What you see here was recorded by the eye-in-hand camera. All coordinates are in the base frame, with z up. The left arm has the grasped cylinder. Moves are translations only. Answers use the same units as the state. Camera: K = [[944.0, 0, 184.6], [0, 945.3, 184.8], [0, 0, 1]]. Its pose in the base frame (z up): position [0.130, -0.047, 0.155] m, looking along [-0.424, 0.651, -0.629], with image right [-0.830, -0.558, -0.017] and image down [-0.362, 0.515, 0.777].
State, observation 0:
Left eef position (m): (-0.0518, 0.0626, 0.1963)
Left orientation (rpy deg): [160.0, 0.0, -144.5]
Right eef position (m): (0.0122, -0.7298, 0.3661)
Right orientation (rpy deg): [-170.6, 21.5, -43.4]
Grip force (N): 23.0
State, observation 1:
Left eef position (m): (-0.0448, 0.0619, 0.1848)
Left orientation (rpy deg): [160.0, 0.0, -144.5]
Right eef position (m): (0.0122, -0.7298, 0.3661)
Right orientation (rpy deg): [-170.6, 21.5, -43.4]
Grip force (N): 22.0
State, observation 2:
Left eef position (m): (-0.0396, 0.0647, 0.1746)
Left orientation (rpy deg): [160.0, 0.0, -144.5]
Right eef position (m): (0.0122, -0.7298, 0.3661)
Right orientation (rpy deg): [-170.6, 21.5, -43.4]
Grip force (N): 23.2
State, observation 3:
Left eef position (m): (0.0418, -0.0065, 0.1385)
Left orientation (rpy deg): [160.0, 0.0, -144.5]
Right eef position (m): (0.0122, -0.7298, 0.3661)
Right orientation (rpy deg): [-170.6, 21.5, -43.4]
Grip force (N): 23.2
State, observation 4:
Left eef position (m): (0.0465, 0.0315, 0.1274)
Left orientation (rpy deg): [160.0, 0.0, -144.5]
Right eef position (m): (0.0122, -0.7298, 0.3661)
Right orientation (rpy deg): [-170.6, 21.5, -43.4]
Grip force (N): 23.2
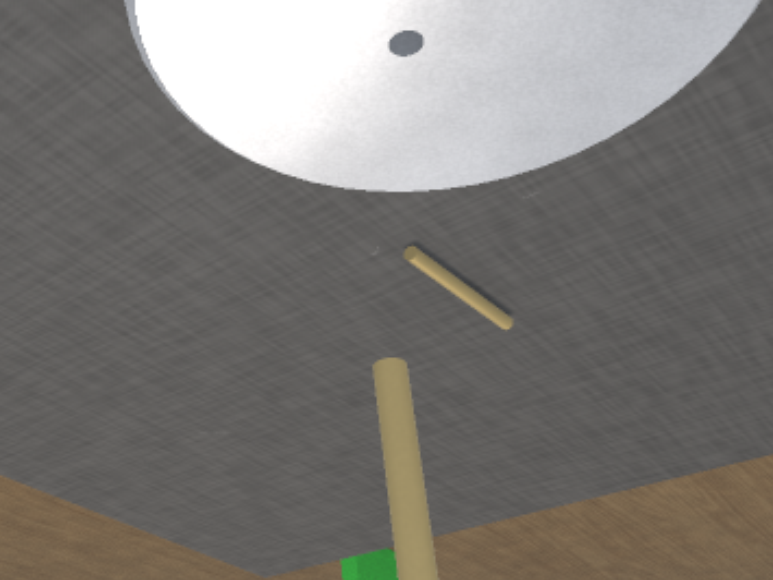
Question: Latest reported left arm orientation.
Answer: [160.0, 0.0, -144.5]

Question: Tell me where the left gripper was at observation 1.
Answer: (-0.0448, 0.0619, 0.1848)

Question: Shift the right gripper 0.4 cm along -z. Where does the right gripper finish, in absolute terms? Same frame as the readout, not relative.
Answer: (0.0122, -0.7298, 0.3621)

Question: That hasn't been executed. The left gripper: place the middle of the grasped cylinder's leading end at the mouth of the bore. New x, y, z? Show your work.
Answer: Now at (0.0465, 0.0315, 0.1274)
Move by (-0.0017, -0.0110, -0.0525)
x: 0.0465 - 0.0017 = 0.0448
y: 0.0315 - 0.0110 = 0.0205
z: 0.1274 - 0.0525 = 0.0749
Answer: (0.0448, 0.0205, 0.0749)
